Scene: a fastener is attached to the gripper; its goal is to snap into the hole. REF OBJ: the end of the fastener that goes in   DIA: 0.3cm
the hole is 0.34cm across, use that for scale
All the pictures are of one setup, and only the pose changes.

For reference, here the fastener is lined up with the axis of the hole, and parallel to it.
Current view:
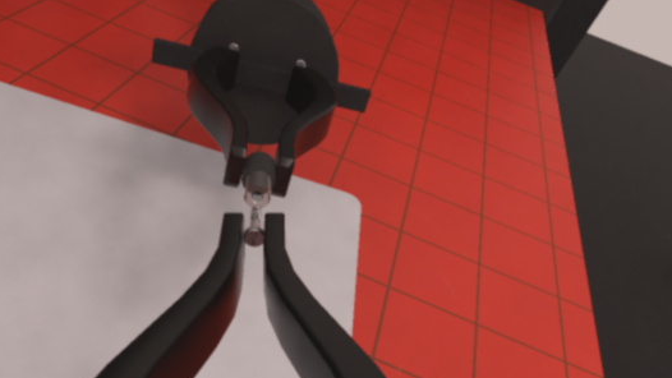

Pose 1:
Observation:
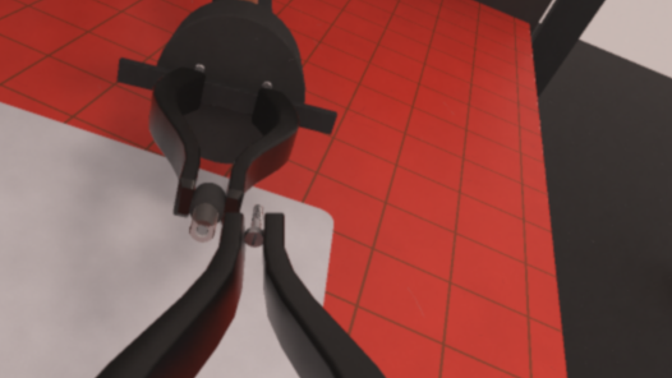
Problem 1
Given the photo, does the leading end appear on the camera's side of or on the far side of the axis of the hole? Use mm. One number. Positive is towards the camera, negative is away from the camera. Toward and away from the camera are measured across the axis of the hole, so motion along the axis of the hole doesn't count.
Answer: 12

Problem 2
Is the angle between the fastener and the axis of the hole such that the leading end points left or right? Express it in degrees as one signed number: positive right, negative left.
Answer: 2

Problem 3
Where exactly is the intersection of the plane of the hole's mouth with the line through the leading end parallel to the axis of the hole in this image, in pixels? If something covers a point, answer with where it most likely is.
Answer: (258, 204)

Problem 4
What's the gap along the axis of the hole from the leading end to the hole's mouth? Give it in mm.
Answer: 2 mm

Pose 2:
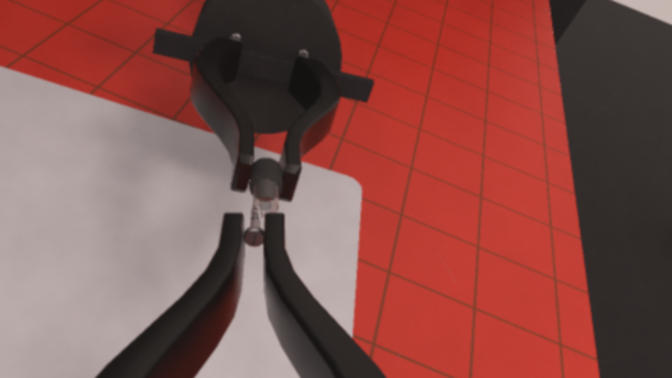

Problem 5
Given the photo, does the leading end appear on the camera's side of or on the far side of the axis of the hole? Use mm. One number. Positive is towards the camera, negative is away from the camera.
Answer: 4

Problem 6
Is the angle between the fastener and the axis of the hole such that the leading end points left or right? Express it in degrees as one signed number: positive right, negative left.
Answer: 1

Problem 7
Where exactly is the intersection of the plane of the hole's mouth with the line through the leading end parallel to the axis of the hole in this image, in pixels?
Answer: (257, 195)

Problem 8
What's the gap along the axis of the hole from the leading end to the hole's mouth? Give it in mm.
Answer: 9 mm

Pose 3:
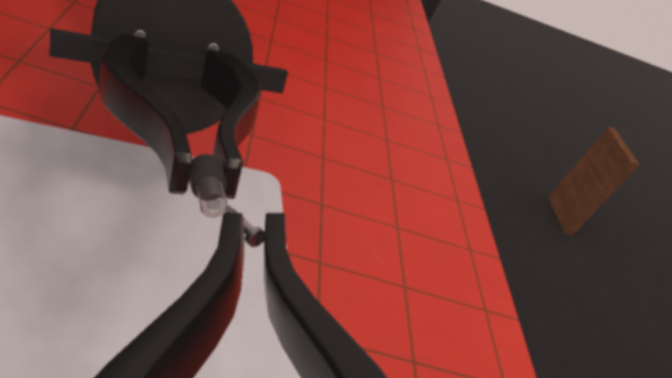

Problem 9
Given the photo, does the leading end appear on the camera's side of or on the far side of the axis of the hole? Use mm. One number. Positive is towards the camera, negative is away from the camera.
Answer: -1

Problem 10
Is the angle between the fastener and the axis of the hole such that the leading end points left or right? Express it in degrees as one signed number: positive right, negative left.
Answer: -19

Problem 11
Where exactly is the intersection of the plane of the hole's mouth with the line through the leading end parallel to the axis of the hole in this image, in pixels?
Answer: (228, 206)

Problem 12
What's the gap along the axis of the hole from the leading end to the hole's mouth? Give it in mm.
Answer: 1 mm
